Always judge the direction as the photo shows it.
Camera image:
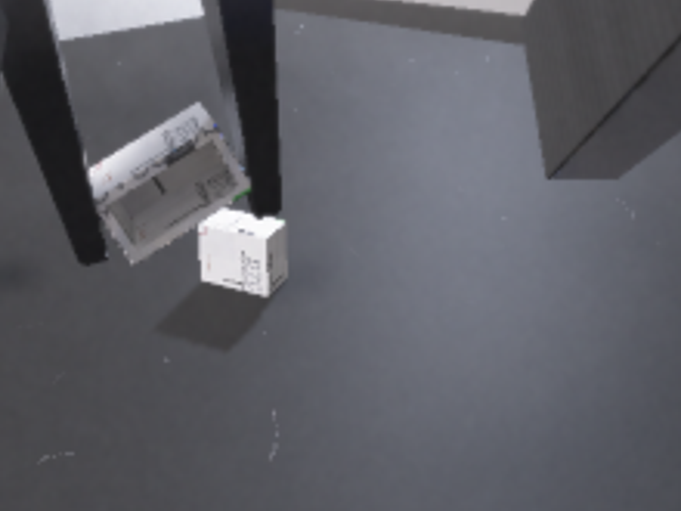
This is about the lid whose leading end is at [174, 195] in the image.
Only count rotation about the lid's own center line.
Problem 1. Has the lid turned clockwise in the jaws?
No
